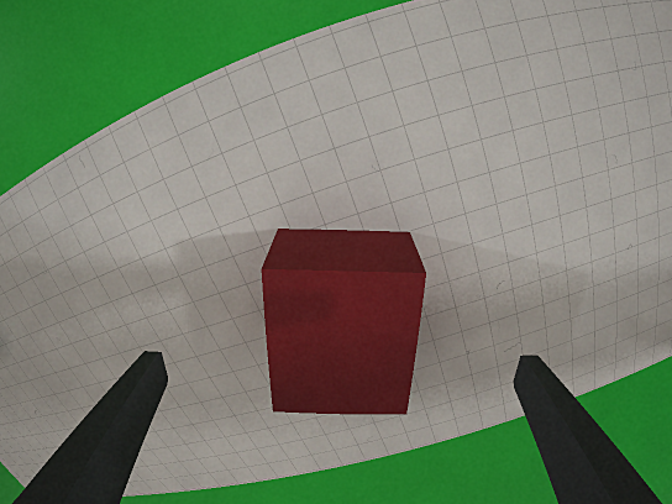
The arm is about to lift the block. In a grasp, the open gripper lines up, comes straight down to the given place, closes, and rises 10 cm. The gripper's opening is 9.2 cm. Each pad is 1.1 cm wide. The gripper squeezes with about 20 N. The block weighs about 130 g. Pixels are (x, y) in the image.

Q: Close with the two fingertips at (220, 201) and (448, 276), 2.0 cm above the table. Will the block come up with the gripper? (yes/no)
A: no
